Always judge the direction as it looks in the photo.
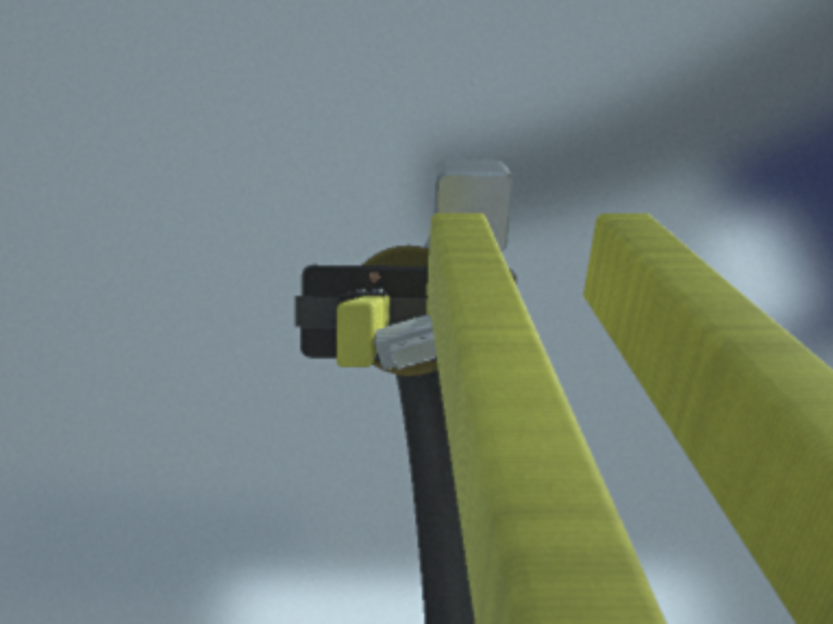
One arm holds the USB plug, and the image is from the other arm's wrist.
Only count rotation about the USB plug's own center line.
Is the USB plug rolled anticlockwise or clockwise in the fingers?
Anticlockwise
